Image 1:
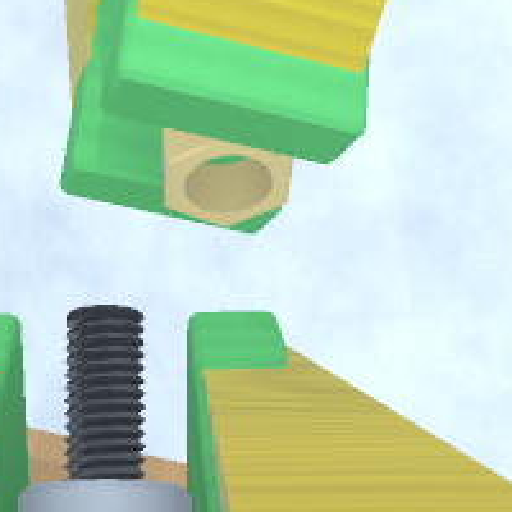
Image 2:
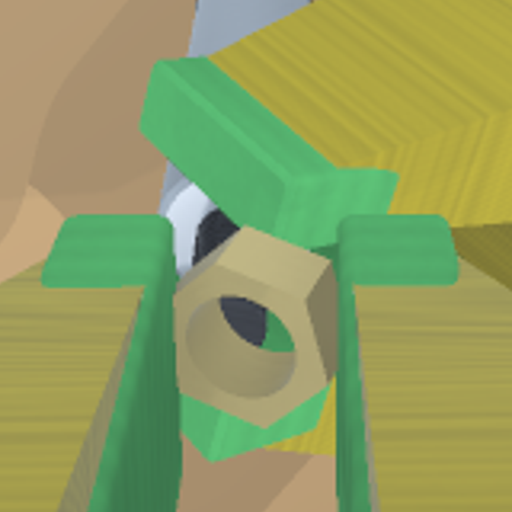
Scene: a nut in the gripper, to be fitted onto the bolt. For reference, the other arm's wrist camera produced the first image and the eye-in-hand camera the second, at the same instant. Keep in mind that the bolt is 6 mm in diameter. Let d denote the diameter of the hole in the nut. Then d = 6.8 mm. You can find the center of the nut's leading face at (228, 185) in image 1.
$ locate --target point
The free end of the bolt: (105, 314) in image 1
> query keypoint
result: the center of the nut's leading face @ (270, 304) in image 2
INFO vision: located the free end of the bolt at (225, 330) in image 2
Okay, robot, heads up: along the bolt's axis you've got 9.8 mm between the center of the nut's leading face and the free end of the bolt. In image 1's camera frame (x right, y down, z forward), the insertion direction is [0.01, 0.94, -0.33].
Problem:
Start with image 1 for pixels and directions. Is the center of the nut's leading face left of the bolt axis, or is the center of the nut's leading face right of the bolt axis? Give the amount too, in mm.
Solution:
9.5 mm right
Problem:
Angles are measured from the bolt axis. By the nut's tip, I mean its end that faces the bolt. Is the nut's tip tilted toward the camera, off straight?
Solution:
Yes.
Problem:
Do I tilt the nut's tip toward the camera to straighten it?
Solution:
No.
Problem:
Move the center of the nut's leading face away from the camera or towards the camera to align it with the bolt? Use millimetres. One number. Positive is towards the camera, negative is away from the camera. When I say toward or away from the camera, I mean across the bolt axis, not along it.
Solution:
-0.9
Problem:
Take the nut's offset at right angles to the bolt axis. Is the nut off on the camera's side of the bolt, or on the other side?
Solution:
the camera's side
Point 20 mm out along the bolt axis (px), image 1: (105, 74)
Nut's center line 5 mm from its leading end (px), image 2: (241, 346)
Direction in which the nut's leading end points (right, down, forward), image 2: [0.29, -0.38, 0.88]
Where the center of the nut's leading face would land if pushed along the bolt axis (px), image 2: (273, 221)
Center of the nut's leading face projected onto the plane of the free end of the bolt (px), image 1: (233, 309)
